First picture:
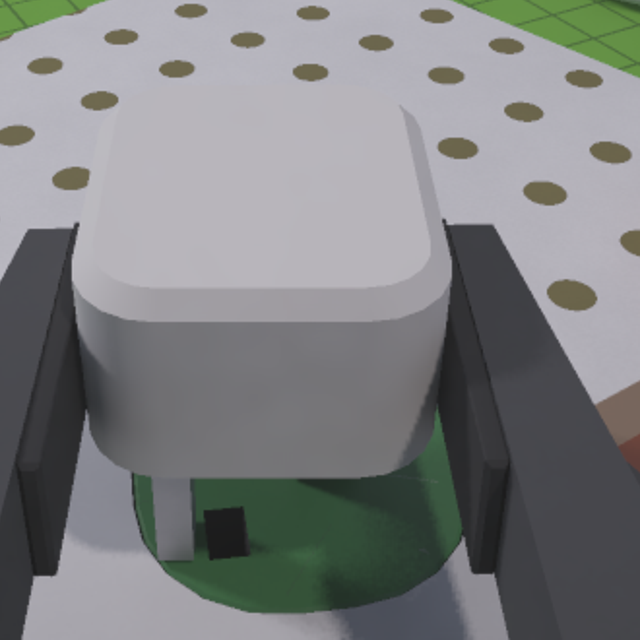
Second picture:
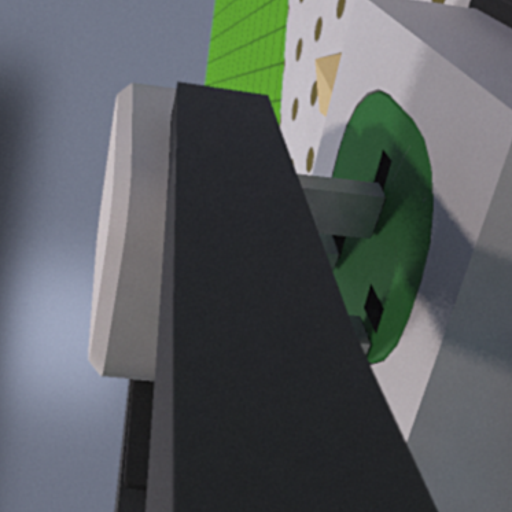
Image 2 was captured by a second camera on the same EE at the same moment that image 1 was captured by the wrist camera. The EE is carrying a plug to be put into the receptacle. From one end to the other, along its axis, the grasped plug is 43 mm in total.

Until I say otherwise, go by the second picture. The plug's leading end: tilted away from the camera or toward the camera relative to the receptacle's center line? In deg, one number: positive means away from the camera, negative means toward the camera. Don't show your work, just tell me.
0

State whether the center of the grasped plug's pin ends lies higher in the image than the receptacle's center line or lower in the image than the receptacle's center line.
lower

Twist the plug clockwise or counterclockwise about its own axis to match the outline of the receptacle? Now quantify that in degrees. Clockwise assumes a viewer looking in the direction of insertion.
counterclockwise, 8 degrees
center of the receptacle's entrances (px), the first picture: [293, 452]
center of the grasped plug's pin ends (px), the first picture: [260, 465]
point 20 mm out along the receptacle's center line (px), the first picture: [295, 329]
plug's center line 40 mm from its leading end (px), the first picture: [260, 194]
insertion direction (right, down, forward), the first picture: [0.01, 0.83, 0.56]
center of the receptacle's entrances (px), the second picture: [368, 220]
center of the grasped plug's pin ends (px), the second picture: [364, 248]
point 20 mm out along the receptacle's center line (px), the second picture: [249, 207]
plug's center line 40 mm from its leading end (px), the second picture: [120, 222]
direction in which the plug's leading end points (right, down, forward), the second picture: [0.99, 0.12, 0.12]
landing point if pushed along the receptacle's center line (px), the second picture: [365, 248]
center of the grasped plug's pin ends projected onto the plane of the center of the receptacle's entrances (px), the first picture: [260, 466]

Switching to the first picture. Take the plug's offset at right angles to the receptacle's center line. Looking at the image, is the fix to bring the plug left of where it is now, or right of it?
The fix is to bring it right.

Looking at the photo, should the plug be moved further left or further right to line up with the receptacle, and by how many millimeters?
Further right, 4.0 mm
